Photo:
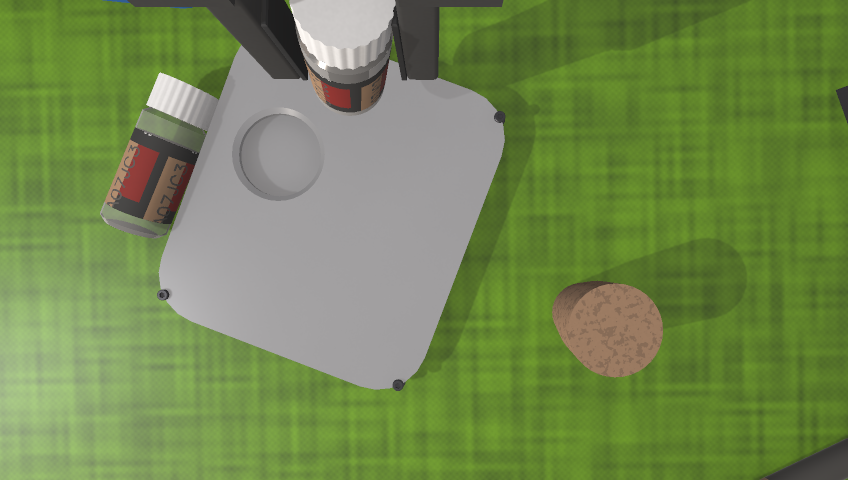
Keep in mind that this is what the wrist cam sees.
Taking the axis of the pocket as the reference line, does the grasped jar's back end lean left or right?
Right
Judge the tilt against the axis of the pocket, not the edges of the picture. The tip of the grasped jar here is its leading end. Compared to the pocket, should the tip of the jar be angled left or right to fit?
Right.
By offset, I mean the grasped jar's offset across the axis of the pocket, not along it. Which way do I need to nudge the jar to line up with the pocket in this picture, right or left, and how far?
Left, 29.6 mm
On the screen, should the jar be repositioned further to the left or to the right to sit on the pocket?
It should be repositioned further to the left.
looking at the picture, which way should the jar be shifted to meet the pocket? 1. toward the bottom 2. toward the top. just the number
1
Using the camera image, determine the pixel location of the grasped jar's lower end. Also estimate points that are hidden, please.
[349, 81]
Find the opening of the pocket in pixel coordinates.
[278, 154]
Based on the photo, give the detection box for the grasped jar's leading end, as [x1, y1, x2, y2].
[319, 52, 378, 110]
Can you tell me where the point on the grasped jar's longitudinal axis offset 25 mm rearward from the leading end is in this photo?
[347, 52]
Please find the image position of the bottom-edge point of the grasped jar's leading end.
[349, 110]
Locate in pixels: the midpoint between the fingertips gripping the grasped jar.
[355, 60]
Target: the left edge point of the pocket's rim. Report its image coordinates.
[237, 154]
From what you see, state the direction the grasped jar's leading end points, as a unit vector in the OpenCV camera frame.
[-0.13, -0.02, 0.99]
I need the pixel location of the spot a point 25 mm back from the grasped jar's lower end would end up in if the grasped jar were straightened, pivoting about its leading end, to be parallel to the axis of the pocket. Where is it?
[331, 51]
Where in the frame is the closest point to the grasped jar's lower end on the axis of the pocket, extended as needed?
[254, 142]
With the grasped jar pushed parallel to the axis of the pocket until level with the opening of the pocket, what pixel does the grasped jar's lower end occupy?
[360, 101]
